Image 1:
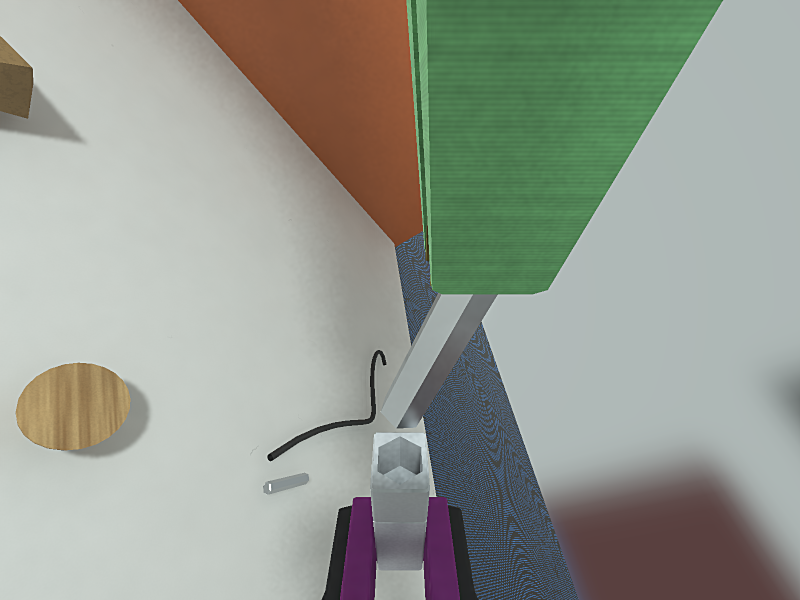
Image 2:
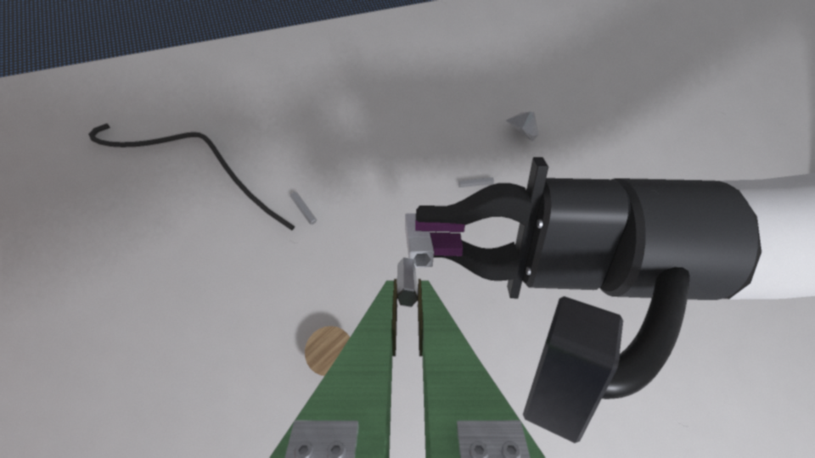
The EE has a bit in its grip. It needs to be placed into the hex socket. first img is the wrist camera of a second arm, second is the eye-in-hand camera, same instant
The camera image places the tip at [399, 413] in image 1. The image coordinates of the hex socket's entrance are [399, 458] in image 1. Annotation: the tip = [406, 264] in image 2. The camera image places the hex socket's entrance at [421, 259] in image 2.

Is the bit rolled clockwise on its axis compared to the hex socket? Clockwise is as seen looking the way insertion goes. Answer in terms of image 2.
Yes
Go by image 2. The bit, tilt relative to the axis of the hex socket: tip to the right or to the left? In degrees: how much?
Right, 1°
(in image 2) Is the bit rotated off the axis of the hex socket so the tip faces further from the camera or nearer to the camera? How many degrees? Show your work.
If it were straight, the bit would be seen about 40° from end-on
It's seen about 19° from end-on
Its tail end leans 40 - 19 = 21° nearer to the camera, so its tip points further from the camera
=> Further, 21°
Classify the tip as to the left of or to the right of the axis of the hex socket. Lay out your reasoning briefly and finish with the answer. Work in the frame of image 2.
Tip at [406, 264], hex socket at [421, 259]
Gap along the axis ≈ 3.5 mm
Pushed straight in, it lands at [405, 260]
Its miss has a component of 15.7 px to the left
Scale that way ≈ 1.82 px/mm
Offset = 15.7 / 1.82 = 8.6 mm
=> Left
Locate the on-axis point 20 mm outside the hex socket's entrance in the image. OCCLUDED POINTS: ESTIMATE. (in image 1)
[399, 393]
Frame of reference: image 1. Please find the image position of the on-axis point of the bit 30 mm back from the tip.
[459, 306]
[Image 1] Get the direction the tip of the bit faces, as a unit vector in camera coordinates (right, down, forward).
[-0.36, 0.81, 0.47]
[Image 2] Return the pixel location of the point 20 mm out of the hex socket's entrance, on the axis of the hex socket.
[425, 284]
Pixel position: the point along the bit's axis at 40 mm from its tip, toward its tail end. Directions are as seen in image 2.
[407, 294]
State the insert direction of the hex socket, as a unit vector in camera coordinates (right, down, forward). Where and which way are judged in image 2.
[-0.07, -0.56, 0.82]
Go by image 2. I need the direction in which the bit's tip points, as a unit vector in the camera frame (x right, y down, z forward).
[-0.01, -0.23, 0.97]
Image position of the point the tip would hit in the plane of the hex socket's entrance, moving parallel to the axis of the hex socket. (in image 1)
[399, 423]
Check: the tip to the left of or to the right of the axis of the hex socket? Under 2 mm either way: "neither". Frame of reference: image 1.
neither
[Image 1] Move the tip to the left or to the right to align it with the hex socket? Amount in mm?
Right, 0.1 mm
